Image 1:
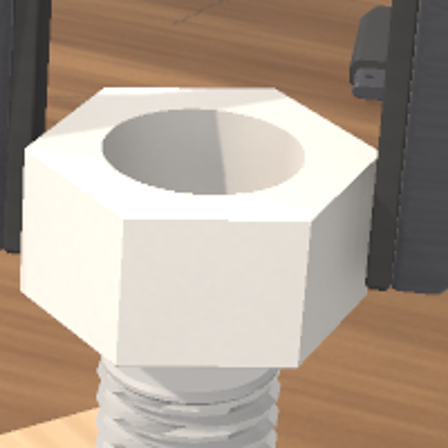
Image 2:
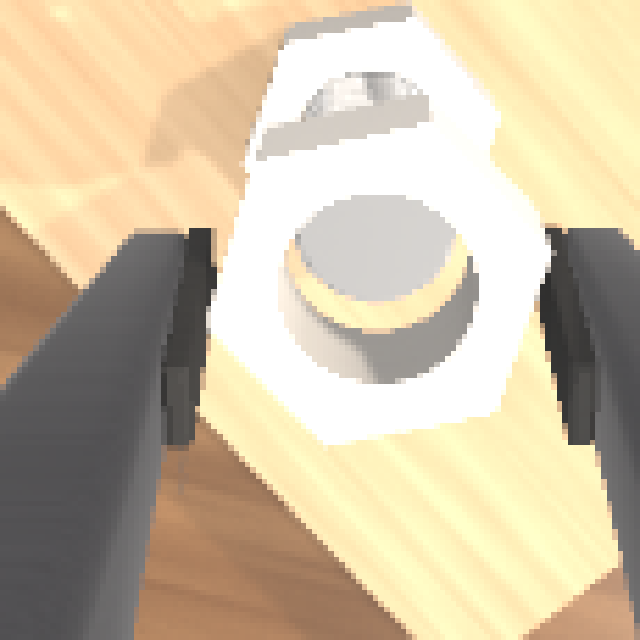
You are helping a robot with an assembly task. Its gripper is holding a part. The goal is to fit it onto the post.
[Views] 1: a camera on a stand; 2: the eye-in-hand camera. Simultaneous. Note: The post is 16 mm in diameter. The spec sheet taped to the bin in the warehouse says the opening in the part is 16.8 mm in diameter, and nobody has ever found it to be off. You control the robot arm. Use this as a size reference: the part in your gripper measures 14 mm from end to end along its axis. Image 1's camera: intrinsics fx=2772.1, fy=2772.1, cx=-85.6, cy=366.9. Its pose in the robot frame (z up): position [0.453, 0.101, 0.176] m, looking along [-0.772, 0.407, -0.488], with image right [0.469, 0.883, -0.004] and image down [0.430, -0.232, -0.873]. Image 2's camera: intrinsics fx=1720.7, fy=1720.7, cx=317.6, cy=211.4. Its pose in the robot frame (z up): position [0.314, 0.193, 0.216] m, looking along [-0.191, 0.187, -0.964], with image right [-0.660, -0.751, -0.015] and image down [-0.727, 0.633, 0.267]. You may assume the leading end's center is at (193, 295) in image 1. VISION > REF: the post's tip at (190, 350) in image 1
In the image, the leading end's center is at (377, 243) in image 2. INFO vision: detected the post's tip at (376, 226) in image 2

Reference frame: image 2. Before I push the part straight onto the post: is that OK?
Yes. It's lined up and straight, so guide it straight on.
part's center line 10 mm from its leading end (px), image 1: (200, 189)
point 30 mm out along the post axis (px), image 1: (206, 25)
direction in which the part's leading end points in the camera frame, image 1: [-0.01, 0.87, 0.49]
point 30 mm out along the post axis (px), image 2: (382, 333)
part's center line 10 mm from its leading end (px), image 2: (377, 276)
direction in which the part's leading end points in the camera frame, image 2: [0.03, -0.26, 0.96]
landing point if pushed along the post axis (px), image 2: (376, 227)
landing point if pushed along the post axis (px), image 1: (190, 349)
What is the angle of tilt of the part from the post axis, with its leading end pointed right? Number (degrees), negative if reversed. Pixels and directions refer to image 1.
-1
